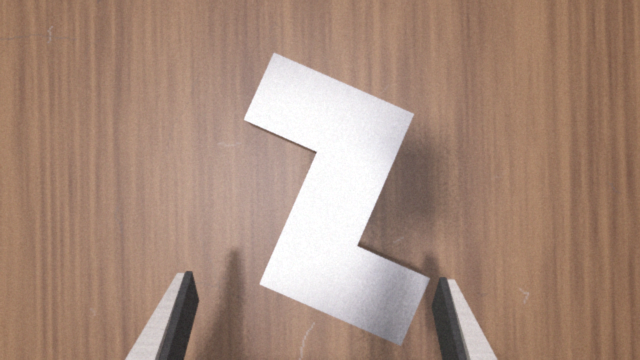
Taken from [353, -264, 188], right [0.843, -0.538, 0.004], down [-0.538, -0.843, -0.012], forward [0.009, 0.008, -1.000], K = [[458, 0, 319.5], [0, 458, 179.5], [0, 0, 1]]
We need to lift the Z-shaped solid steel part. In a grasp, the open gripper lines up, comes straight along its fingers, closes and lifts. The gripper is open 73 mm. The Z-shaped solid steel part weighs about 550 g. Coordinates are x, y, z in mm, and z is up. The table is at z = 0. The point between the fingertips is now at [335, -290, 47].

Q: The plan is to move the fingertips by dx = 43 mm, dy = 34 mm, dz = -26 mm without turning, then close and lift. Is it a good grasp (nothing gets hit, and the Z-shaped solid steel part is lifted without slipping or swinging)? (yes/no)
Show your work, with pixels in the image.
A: Open fingertips: [265, 127] and [466, 132]
Their height above the table: 22 mm
Way in: clear.
The fingers overlap it by 2 mm from their tips.
They meet a corner or a slope.
That's too steep for friction to hold.
Answer: no

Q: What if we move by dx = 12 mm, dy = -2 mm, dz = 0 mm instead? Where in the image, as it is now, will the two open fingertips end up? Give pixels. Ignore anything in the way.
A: [232, 270] and [470, 276]

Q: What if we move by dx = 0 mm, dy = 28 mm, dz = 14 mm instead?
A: [127, 209] and [392, 215]

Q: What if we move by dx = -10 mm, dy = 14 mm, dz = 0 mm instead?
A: [144, 265] and [383, 271]

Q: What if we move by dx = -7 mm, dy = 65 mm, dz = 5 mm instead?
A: [53, 115] and [301, 122]

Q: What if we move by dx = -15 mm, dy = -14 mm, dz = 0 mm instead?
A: [179, 349] and [418, 355]
